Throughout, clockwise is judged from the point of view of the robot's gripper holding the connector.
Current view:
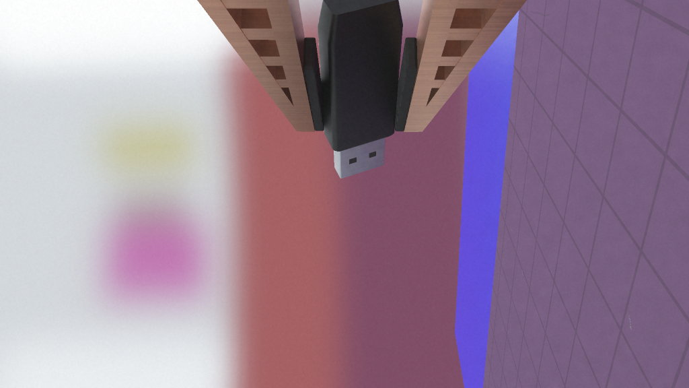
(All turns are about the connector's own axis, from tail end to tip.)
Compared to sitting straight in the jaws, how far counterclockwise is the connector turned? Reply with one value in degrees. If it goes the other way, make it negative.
23

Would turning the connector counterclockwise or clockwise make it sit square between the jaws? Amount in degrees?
Clockwise, 23°
